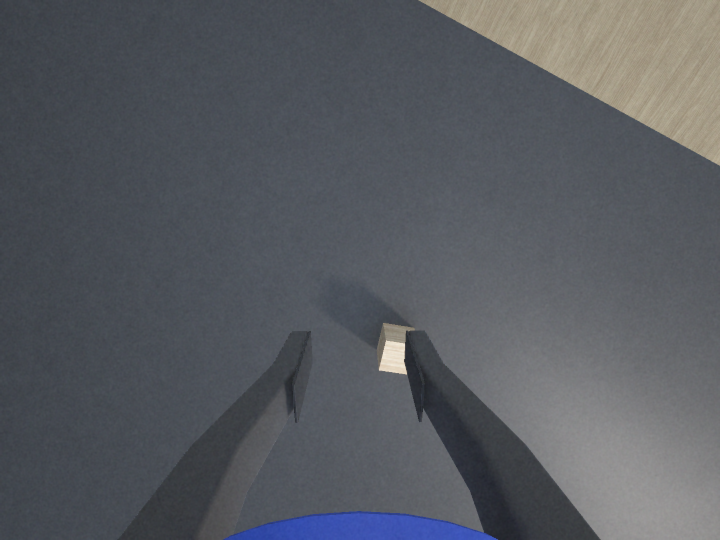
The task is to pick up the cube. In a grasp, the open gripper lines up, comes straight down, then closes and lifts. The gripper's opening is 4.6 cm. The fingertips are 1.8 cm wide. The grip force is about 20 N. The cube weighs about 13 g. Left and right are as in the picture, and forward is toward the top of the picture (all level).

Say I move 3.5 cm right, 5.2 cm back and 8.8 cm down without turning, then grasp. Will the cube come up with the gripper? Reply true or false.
true

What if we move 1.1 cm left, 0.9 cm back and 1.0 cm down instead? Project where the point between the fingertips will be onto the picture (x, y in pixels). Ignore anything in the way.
(337, 350)

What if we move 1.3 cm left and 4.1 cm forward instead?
(328, 268)
